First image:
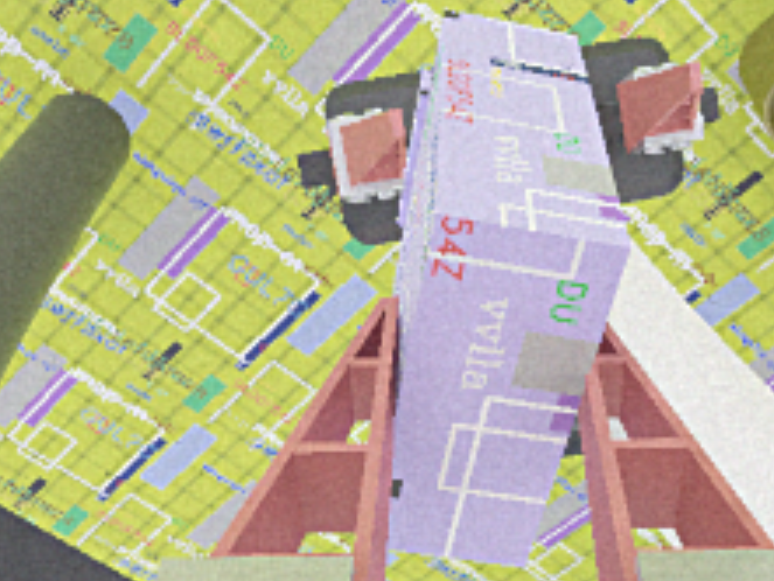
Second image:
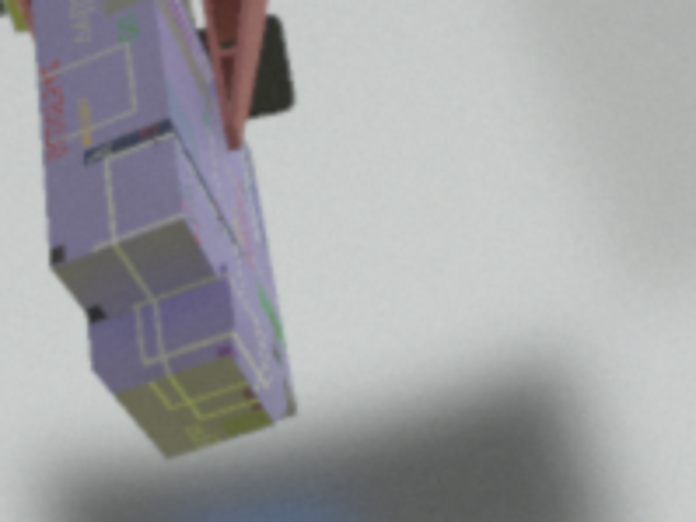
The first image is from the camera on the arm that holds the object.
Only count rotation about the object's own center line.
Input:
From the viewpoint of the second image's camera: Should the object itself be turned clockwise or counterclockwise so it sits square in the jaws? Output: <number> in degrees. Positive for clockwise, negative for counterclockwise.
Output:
12
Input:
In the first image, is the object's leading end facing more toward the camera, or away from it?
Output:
Away
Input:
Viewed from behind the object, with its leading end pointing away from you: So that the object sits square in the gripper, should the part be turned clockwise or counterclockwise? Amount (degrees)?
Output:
Counterclockwise, 12°
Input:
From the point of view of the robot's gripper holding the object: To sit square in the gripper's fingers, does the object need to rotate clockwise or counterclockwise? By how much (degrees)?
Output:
Counterclockwise, 12°
